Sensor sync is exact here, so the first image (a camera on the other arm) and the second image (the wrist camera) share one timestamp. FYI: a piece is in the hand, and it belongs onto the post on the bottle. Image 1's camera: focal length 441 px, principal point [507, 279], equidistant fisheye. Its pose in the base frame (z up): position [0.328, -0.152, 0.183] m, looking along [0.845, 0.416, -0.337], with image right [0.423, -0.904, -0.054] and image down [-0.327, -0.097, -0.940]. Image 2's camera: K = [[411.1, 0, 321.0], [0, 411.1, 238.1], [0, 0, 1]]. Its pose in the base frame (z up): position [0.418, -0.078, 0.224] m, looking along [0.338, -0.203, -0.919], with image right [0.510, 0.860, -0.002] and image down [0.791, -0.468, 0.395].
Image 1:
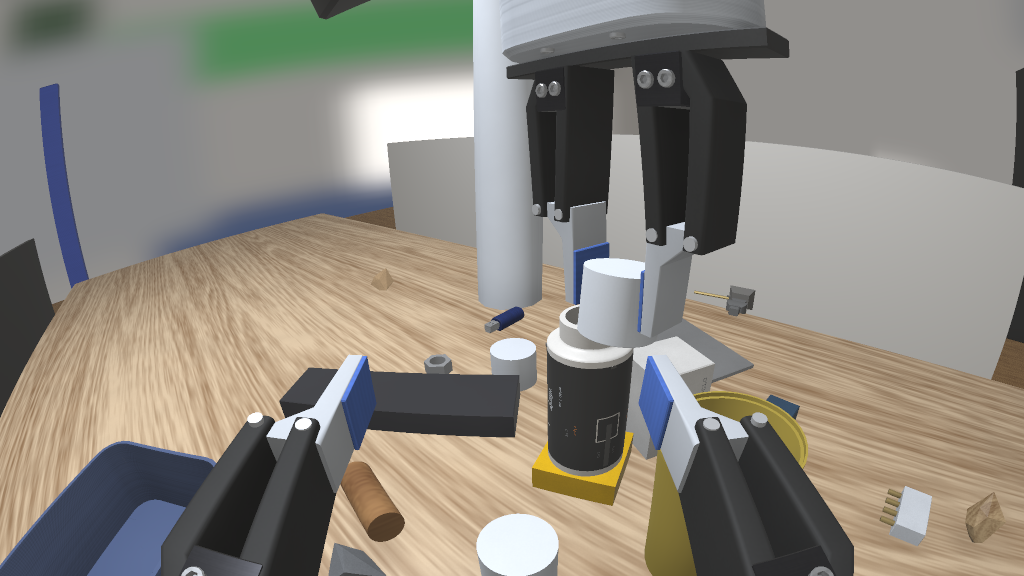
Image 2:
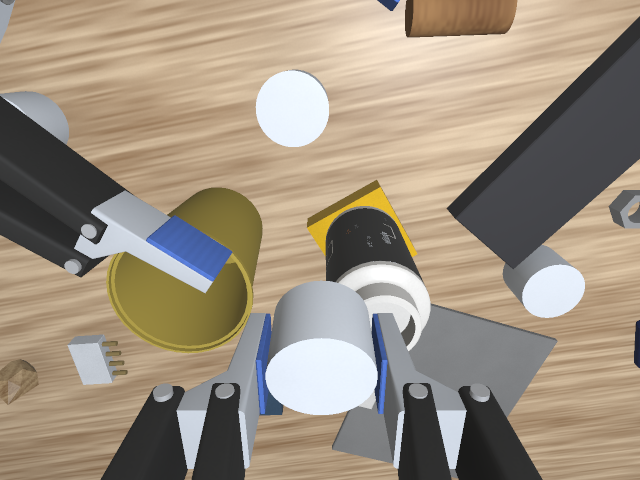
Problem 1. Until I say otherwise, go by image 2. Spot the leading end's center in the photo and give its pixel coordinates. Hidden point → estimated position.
[321, 318]

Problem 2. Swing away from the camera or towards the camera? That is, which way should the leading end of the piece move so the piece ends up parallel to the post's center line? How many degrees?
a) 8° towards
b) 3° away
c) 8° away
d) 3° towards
c

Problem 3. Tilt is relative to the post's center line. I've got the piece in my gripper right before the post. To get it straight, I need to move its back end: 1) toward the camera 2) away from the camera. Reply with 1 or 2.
1

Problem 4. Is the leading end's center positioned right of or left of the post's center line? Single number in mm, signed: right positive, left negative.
-21.8

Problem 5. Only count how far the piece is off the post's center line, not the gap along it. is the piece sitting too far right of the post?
no

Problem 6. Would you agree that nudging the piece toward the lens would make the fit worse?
Yes

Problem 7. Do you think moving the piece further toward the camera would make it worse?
Yes

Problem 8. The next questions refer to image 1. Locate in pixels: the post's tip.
[591, 315]

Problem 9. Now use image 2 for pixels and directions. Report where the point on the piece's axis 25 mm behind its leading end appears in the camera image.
[321, 373]

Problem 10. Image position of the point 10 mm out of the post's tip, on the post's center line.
[386, 347]

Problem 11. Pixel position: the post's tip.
[383, 330]

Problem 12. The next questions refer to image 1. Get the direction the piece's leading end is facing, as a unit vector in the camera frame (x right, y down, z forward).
[-0.05, 0.96, 0.26]

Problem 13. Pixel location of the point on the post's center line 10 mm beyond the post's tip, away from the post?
[591, 295]

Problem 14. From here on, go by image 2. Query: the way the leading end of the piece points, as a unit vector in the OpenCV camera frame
[0.00, -0.51, 0.86]

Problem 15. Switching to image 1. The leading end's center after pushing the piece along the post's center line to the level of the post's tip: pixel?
[617, 337]

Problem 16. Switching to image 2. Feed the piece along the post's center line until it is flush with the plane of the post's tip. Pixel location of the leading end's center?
[321, 314]

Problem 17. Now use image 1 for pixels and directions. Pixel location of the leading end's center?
[617, 331]

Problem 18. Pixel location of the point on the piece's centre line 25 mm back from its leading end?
[625, 273]
